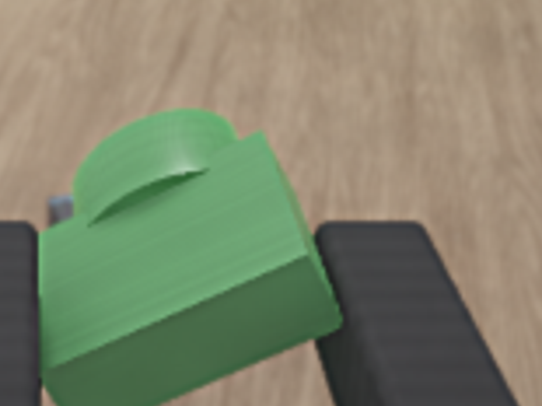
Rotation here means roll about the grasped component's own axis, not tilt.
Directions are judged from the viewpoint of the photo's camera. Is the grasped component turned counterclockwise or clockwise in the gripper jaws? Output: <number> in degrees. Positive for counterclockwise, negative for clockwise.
29
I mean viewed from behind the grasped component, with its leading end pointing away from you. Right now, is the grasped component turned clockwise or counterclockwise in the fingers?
counterclockwise
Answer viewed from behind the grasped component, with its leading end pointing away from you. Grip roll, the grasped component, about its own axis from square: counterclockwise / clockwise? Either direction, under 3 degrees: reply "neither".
counterclockwise
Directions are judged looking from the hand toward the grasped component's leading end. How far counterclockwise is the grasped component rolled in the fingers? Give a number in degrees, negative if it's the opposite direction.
29
